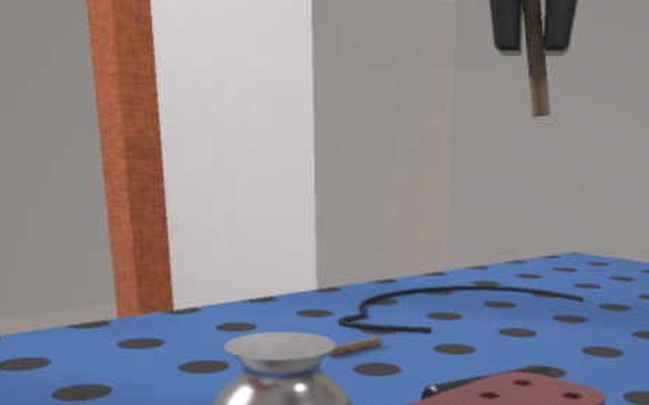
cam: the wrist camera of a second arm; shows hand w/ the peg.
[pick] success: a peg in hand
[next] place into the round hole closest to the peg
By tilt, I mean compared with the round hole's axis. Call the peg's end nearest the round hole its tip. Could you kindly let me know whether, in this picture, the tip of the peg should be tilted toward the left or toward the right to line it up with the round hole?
The tip should be tilted toward the left.
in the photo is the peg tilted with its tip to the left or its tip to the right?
right
